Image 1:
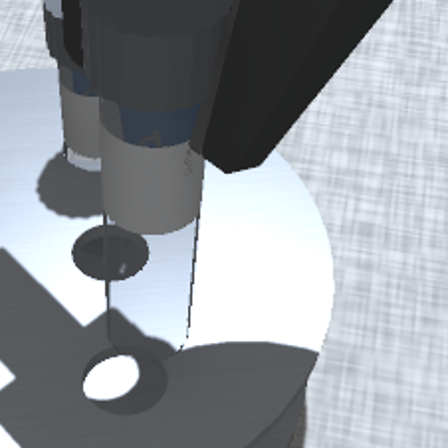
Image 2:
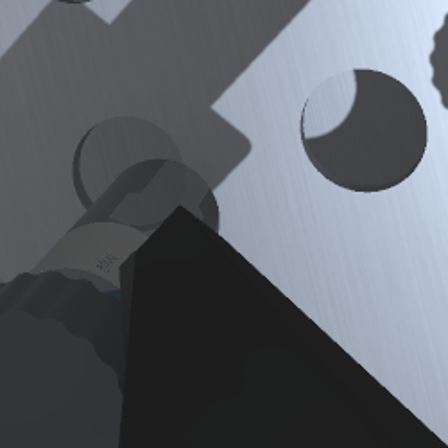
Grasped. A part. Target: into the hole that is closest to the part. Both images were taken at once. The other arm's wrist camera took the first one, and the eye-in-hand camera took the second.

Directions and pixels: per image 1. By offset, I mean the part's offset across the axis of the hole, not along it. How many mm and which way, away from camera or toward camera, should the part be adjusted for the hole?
5.5 mm toward the camera.
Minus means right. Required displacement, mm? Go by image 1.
4.0 mm
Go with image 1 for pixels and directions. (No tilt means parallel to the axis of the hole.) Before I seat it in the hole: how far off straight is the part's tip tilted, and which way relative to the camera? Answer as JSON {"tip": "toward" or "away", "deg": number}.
{"tip": "toward", "deg": 2.4}
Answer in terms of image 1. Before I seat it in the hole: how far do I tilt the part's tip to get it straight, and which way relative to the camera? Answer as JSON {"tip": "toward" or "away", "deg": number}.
{"tip": "away", "deg": 2.4}
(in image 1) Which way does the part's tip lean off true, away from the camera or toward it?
Toward
